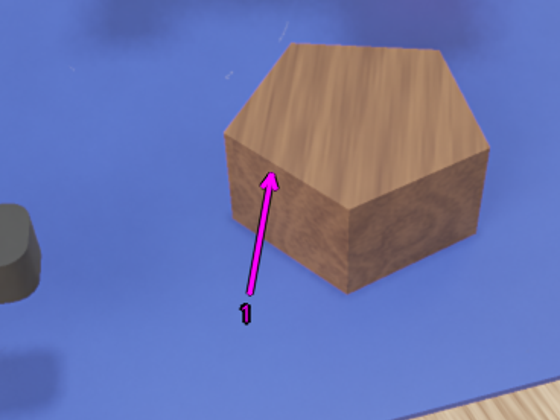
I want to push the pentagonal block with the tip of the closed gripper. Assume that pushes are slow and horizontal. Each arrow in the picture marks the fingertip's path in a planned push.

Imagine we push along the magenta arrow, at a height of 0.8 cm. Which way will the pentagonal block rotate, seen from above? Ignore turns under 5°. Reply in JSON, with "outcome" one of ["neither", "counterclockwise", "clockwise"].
{"outcome": "clockwise"}
